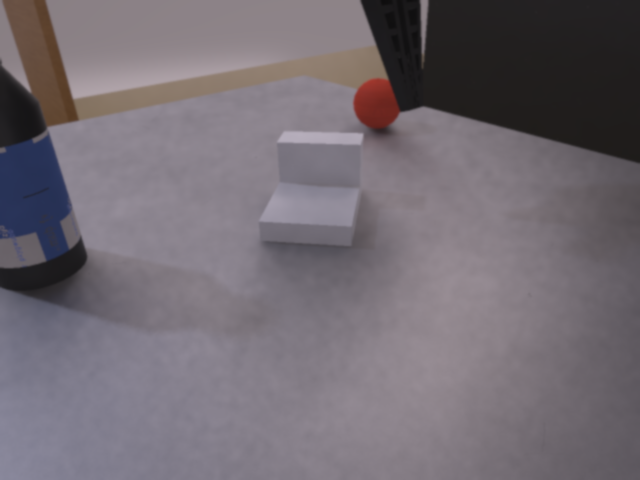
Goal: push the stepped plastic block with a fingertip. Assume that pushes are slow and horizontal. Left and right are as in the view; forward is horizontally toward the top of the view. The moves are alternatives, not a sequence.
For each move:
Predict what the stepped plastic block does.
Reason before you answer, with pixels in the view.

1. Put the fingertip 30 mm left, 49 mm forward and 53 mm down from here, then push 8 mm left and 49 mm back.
Center of mass: [317, 185]
Path: [357, 161] to [350, 188]
Looking along the push, its line passes 22 mm left of the center of mass.
Pushing on the left turns it clockwise.
Answer: It slides, and turns clockwise by about 25° (seen from above).

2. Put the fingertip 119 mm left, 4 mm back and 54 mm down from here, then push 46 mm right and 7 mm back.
Center of mass: [317, 185]
Path: [232, 194] to [299, 197]
Looking along the push, its line passes 11 mm right of the center of mass.
Pushing on the right turns it counterclockwise.
Answer: It slides, and turns counterclockwise by about 15° (seen from above).
